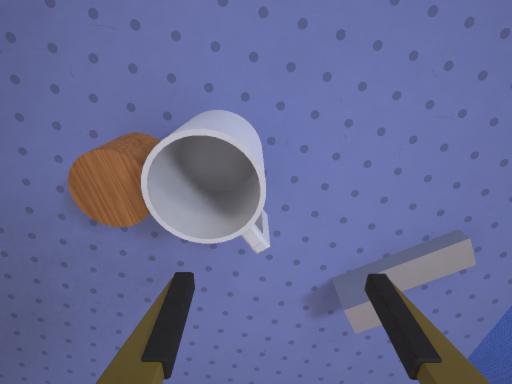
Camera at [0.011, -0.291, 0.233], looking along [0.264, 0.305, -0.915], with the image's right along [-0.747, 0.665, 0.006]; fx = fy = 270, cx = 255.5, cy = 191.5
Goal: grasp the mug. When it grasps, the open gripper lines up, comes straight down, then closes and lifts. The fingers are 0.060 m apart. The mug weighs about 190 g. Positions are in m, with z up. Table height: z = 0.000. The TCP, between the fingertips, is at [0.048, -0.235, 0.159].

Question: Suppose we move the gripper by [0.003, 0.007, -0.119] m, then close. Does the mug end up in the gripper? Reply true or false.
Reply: true
